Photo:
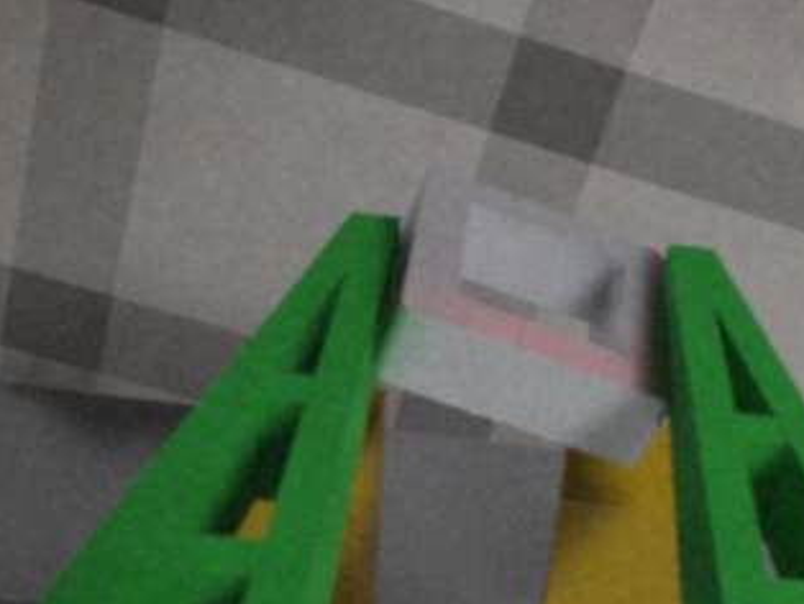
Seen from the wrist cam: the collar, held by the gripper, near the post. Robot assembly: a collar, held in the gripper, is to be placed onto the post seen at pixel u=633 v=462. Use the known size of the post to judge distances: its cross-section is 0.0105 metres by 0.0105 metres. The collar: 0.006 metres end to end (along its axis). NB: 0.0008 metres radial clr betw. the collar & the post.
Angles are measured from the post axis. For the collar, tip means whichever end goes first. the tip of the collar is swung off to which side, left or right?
left

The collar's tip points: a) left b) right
a

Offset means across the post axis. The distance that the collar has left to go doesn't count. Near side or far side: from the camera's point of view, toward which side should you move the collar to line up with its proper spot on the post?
Far side

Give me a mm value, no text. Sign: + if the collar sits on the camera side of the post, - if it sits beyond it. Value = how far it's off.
2

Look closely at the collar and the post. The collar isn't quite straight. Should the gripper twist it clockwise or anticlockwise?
clockwise

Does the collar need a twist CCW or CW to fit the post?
It needs a 3° twist CW.
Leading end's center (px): [511, 343]
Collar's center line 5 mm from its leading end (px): [539, 289]
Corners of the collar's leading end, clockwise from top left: [400, 227], [629, 313], [637, 473], [366, 380]
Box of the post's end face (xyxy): [561, 412, 703, 516]
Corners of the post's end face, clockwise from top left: [569, 412], [700, 428], [703, 516], [561, 499]
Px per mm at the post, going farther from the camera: 8.3
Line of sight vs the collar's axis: 57°
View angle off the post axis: 51°
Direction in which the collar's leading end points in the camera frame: [-0.43, 0.78, 0.45]
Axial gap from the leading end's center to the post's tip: 11 mm
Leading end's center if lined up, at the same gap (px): [654, 344]
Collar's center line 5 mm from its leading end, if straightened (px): [518, 283]
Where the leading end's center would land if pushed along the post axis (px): [498, 463]
